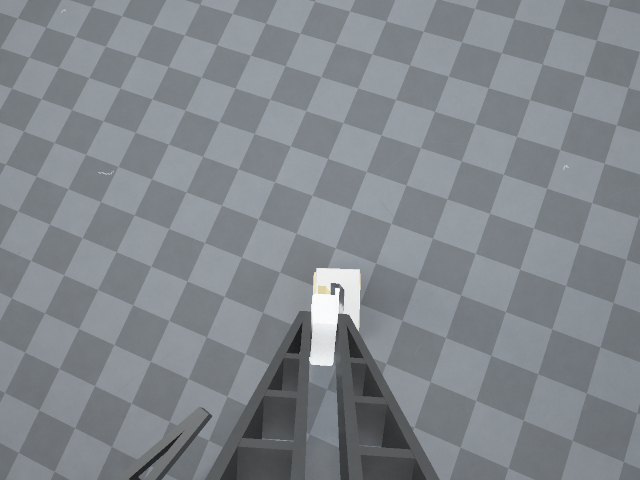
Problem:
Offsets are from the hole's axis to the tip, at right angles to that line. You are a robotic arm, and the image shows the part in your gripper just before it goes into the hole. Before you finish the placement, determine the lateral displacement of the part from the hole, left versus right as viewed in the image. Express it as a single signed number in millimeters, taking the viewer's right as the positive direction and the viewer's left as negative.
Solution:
-4.9 mm

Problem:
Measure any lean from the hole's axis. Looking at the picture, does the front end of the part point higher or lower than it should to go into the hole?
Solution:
higher

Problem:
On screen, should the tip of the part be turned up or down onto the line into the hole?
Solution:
down

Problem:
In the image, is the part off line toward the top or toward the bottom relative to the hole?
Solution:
Toward the bottom

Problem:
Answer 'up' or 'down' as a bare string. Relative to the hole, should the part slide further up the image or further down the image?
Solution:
up

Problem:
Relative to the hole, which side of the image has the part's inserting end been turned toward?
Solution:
Left

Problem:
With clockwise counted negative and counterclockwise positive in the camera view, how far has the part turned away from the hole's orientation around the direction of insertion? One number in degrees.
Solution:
-2°

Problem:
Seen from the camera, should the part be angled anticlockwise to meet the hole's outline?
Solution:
Yes
